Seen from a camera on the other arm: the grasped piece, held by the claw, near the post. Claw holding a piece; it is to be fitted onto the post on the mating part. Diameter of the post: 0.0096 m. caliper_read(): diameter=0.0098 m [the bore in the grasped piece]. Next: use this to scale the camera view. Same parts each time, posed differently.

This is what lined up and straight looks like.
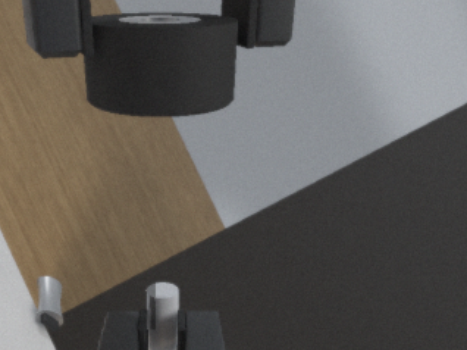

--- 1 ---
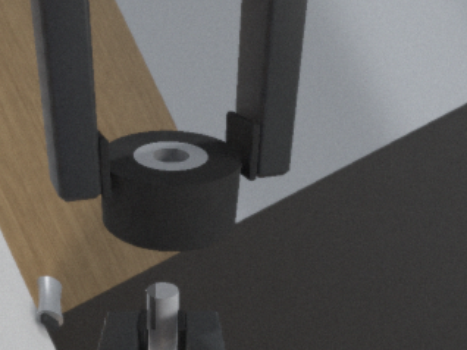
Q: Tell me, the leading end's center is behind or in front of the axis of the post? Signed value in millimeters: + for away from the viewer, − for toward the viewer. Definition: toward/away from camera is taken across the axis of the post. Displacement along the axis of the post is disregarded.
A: -1
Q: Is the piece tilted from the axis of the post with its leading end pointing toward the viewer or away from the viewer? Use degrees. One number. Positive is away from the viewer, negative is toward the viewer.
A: 5
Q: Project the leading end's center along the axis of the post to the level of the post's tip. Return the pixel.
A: x=169, y=292

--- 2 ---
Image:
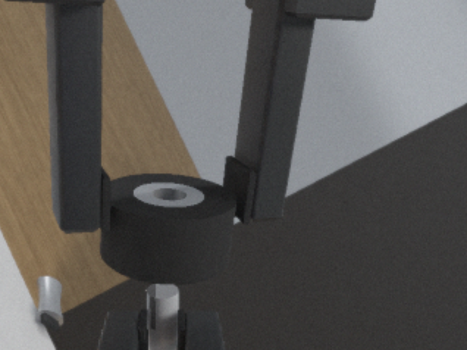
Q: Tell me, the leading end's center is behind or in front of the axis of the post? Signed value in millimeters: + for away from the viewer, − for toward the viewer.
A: -2
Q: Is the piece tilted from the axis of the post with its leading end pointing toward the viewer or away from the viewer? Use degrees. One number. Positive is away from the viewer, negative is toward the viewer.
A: -2
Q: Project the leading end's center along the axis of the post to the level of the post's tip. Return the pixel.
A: x=165, y=293

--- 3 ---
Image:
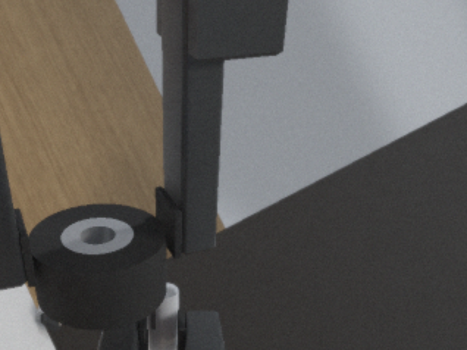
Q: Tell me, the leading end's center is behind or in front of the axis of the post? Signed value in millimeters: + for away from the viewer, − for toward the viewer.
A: -6
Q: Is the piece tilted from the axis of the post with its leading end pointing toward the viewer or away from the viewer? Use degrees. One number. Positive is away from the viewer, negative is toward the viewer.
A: 5
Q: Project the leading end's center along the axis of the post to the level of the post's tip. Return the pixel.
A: x=103, y=303

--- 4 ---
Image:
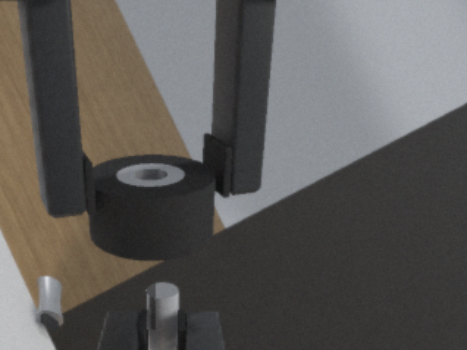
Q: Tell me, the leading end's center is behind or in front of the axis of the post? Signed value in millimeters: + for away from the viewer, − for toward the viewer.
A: 9
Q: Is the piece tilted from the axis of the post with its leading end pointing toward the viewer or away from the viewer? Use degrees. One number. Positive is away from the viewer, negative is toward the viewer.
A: 0
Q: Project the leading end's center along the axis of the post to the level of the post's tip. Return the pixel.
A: x=152, y=276

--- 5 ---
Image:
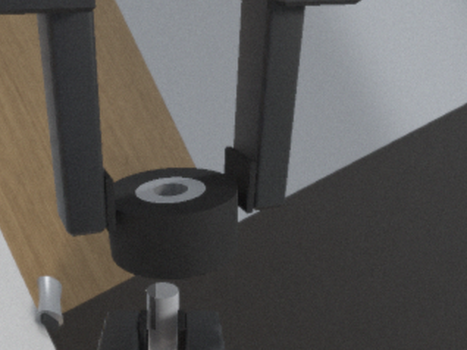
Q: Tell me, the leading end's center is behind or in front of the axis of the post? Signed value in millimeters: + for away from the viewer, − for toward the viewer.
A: 1
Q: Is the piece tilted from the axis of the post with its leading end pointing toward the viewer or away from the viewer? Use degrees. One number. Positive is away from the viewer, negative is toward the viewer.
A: 0
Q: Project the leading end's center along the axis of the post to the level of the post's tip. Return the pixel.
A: x=174, y=288

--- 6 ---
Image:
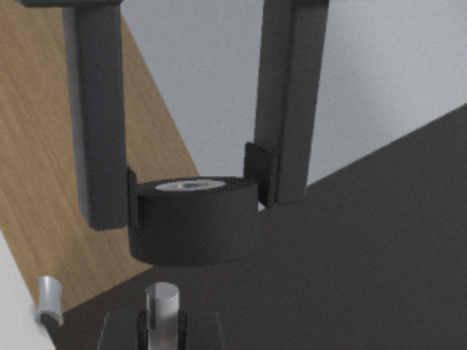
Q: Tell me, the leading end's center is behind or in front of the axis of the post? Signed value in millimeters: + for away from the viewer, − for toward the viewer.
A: -1
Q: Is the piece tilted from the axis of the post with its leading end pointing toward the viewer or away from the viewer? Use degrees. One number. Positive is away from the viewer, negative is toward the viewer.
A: -12
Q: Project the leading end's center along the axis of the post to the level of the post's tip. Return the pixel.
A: x=193, y=292

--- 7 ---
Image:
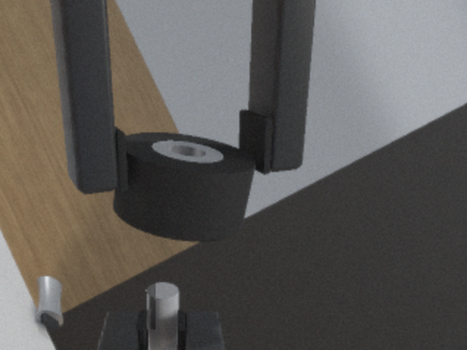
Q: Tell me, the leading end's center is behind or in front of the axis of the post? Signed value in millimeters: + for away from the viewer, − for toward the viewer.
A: 2
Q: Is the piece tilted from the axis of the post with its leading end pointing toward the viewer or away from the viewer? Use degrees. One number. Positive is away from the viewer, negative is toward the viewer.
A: -2
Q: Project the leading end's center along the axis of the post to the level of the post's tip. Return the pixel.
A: x=177, y=287
